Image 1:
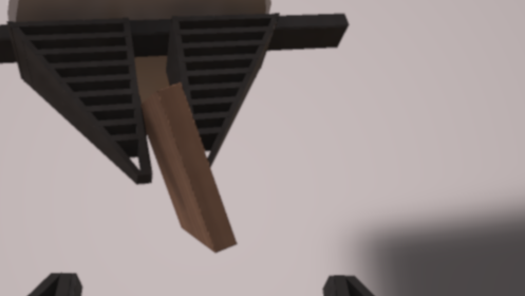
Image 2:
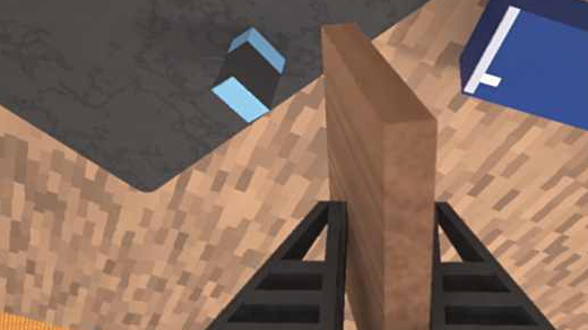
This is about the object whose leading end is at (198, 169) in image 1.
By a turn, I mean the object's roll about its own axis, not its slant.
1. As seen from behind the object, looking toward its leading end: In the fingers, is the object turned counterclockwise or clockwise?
Clockwise
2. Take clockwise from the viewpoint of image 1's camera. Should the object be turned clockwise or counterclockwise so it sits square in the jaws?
Clockwise
